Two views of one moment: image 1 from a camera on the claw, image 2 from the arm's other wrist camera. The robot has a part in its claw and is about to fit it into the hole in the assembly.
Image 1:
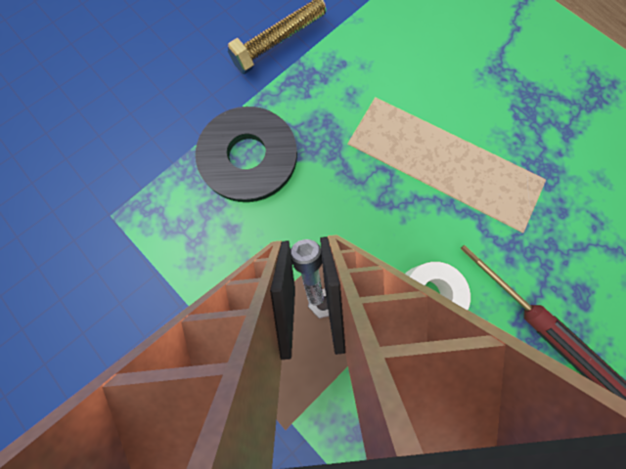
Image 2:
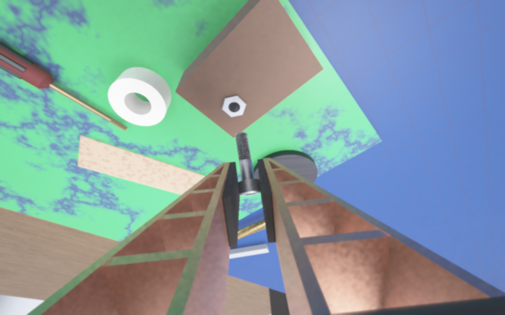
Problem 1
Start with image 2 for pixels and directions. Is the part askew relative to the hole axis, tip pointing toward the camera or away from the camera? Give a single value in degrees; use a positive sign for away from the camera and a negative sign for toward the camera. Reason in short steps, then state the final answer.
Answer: If it were straight, the part would be seen about 38° from end-on
It's seen about 68° from end-on
Its back end leans 68 - 38 = 30° away from the camera, so its tip points toward the camera
=> -30
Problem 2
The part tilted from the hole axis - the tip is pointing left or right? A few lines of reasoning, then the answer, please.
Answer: Tip at (241, 134)
20 mm back along its center line: (247, 176)
If it were straight, that would be at (242, 165)
The difference has a component of 6.1 px right
At about 2.41 px/mm, that's 6.1 / 2.41 = 2.5 mm
Its back end leans asin(2.5 / 20) = 7° that way, so its tip points left
=> left
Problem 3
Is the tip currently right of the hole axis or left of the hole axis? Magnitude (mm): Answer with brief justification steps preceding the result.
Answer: Tip at (241, 134), hole at (234, 107)
Gap along the axis ≈ 20.7 mm
Pushed straight in, it lands at (240, 110)
Its miss has a component of 6.3 px right
Scale that way ≈ 1.91 px/mm
Offset = 6.3 / 1.91 = 3.3 mm
=> 3.3 mm right
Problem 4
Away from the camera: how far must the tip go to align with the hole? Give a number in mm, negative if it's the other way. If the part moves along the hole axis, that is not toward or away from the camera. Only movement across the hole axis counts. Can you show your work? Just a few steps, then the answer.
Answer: Tip at (241, 134), hole at (234, 107)
Gap along the axis ≈ 20.7 mm
Pushed straight in, it lands at (240, 110)
Its miss has a component of 2.9 px away from the camera
Scale that way ≈ 1.66 px/mm
Offset = 2.9 / 1.66 = 1.7 mm
=> -1.7
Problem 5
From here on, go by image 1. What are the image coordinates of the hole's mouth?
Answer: (323, 303)
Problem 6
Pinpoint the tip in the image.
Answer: (315, 298)
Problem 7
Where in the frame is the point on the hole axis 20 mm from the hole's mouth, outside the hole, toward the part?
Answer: (324, 303)
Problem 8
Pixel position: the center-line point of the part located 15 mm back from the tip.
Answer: (310, 274)
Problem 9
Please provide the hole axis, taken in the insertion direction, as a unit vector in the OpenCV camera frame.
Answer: [0.00, 0.22, 0.98]
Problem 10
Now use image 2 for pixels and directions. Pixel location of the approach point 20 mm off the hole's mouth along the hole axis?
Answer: (234, 130)
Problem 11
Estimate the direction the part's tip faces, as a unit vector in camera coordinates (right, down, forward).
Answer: [-0.15, -0.95, 0.27]
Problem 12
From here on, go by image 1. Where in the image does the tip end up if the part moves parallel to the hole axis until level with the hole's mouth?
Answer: (315, 298)
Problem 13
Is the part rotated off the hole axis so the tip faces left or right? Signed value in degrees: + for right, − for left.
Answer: 7
